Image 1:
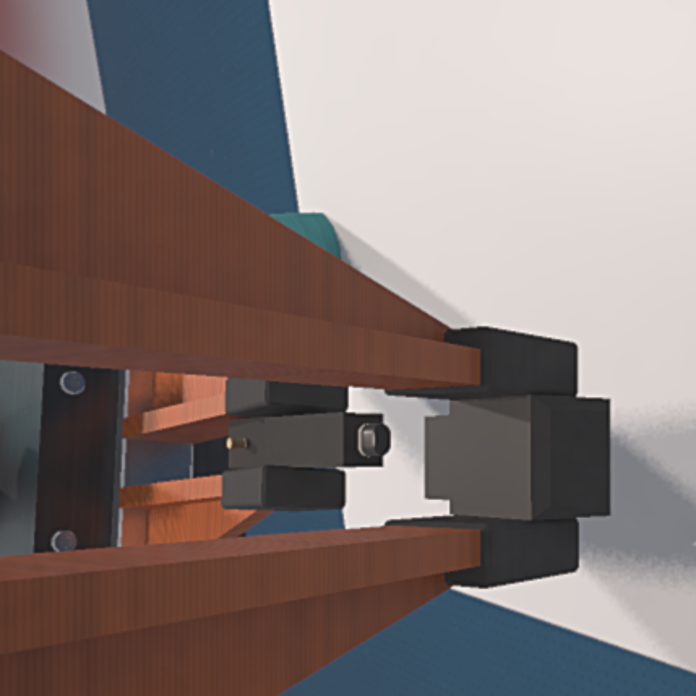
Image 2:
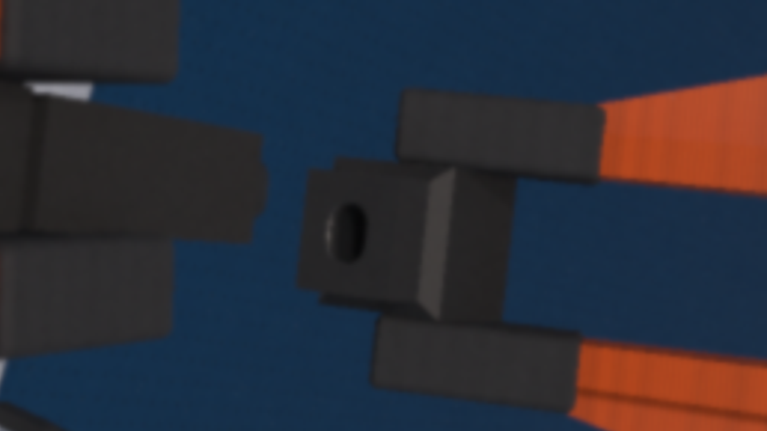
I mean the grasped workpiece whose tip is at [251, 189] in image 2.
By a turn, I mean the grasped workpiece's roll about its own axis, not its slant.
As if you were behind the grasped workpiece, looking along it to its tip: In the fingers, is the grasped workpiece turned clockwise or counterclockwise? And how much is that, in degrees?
Clockwise, 3.7°
